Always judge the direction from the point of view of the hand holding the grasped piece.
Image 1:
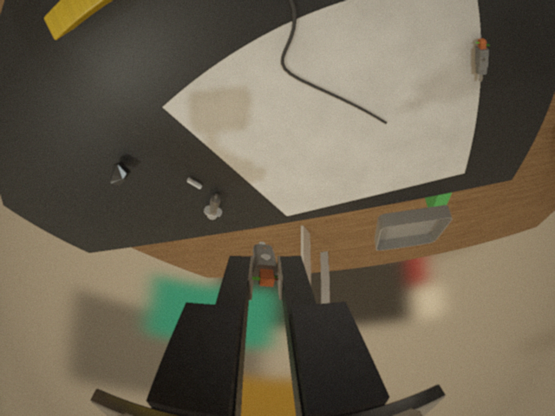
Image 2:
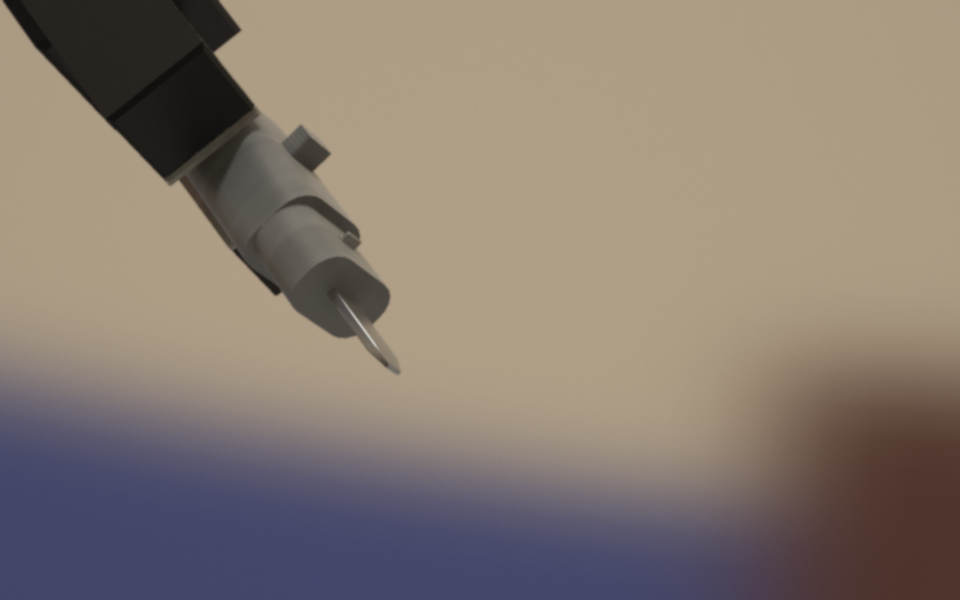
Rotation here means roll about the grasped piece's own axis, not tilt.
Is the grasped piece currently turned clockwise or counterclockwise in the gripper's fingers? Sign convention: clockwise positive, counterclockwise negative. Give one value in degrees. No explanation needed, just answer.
9
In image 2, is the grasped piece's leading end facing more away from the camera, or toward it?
Toward
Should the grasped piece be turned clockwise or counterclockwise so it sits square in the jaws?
Counterclockwise
